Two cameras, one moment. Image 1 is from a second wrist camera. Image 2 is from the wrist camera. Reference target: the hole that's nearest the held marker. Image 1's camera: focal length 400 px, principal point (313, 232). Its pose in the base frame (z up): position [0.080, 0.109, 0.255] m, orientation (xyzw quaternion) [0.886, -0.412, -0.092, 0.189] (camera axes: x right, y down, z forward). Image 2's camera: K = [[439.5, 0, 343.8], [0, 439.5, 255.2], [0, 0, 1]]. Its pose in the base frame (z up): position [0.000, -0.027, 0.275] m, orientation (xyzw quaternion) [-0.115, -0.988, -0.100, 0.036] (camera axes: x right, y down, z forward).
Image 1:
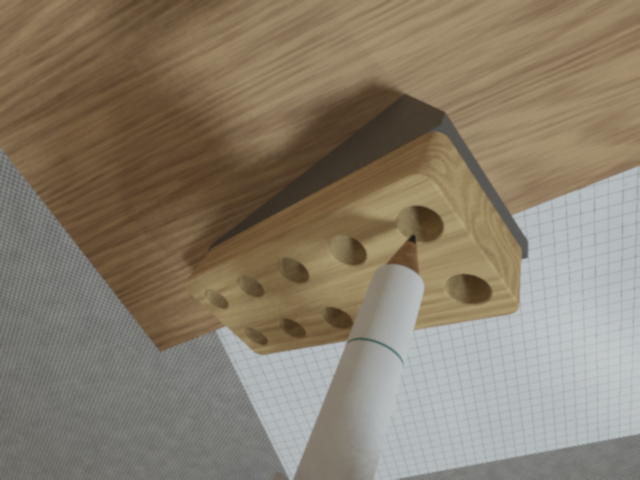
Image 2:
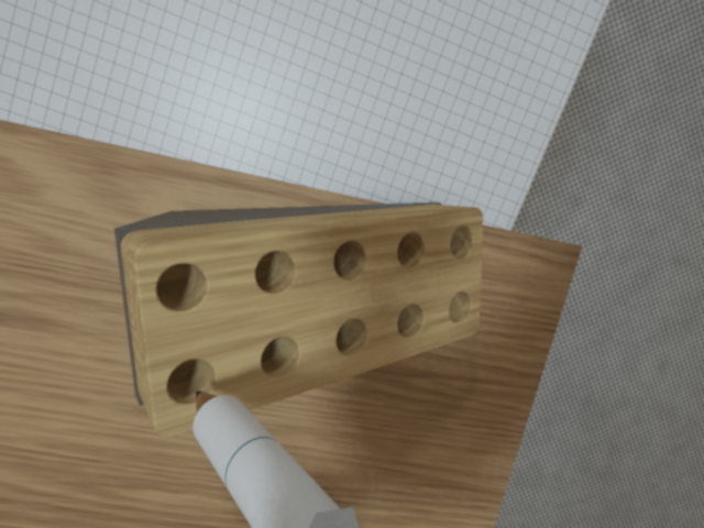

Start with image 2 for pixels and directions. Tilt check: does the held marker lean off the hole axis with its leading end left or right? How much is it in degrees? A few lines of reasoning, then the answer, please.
Leading end at (197, 392)
50 mm back along its center line: (252, 463)
If it were straight, that would be at (249, 466)
The difference has a component of 2.6 px right
At about 3.69 px/mm, that's 2.6 / 3.69 = 0.7 mm
Its tail end leans asin(0.7 / 50) = 1° that way, so its leading end points left
Final answer: Left, 1 degree
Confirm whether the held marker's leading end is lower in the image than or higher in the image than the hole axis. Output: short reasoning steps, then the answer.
Leading end at (197, 392), hole at (192, 382)
Gap along the axis ≈ 7.6 mm
Pushed straight in, it lands at (192, 384)
Its miss has a component of 2.4 px down in the image
Scale that way ≈ 2.45 px/mm
Offset = 2.4 / 2.45 = 1.0 mm
Final answer: Lower
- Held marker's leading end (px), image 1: (413, 236)
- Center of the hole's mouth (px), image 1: (418, 225)
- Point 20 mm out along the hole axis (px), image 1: (407, 260)
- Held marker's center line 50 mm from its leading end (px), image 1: (375, 350)
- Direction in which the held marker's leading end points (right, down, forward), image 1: [0.38, -0.64, 0.66]
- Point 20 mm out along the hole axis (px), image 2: (208, 404)
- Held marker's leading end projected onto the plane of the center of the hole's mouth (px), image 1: (417, 223)
